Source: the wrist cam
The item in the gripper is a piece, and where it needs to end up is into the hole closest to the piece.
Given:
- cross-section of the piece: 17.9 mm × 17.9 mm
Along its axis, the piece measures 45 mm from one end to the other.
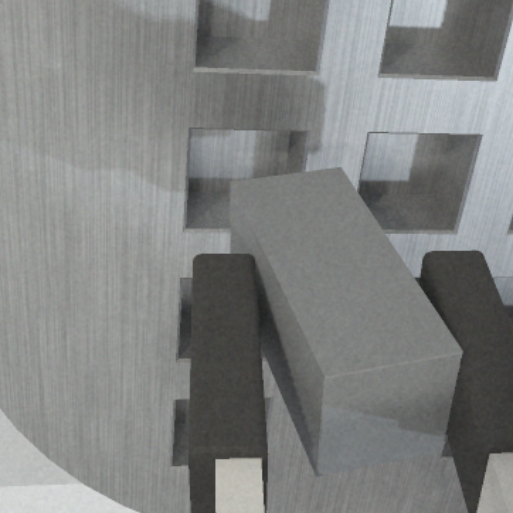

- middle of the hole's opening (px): (245, 183)
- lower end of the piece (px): (284, 221)
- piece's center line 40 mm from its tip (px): (372, 388)
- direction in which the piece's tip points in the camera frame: [-0.27, -0.61, 0.74]
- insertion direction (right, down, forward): [-0.13, -0.61, 0.78]
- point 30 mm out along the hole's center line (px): (269, 283)
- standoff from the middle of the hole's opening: 17 mm
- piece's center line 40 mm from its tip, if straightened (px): (332, 389)
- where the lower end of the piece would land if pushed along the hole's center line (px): (268, 167)
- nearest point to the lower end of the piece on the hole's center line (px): (258, 237)

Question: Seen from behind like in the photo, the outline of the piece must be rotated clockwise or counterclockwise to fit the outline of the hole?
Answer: clockwise

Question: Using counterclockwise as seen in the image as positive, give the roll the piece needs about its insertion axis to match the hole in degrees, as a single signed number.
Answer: -5

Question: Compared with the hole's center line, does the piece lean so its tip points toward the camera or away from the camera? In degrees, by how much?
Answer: toward, 3°

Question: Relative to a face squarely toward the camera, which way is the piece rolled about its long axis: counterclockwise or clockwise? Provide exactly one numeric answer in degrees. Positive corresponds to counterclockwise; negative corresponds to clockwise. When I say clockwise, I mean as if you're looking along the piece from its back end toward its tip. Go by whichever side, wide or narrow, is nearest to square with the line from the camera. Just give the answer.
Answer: -25

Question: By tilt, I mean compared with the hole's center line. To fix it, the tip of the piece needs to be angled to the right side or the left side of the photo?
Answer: It needs to be angled to the right side.

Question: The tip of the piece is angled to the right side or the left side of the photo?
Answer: It is angled to the left side.

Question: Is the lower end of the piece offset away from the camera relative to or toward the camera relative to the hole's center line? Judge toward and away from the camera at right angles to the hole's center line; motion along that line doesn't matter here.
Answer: toward

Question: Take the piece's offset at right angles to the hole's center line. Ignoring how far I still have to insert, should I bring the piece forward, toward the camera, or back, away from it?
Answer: I should bring it back.
